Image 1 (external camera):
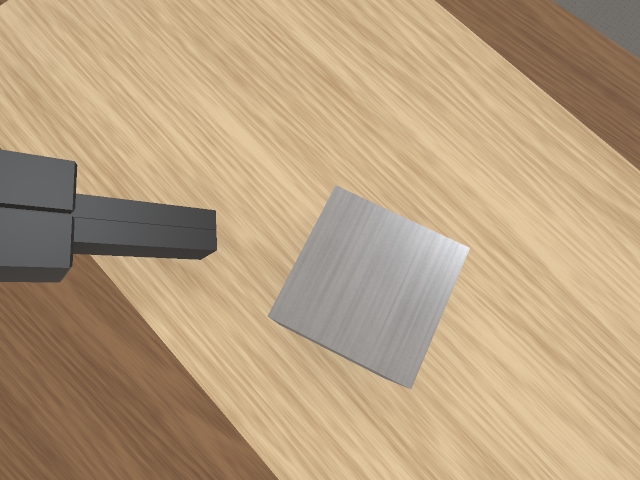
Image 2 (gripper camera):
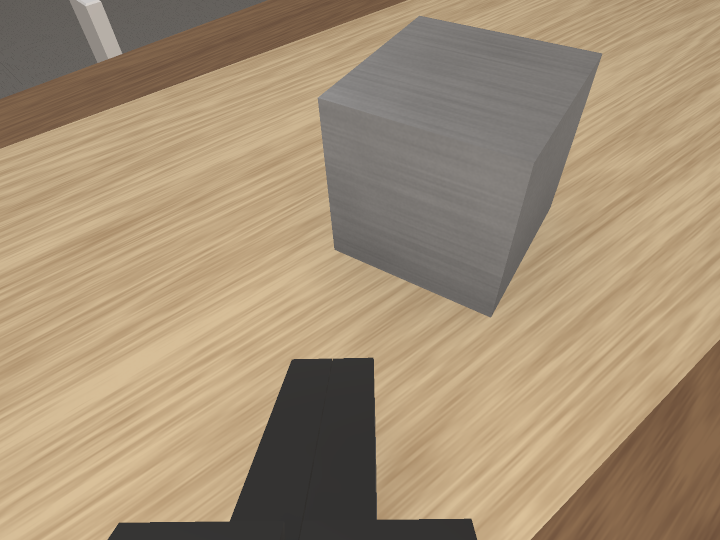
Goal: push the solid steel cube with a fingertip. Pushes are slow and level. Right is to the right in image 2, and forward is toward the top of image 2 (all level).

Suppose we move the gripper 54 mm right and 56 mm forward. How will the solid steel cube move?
It slides, and turns counterclockwise by about 45° (seen from above).

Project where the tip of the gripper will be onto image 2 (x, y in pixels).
(516, 225)

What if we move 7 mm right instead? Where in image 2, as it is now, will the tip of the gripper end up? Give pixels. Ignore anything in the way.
(363, 395)
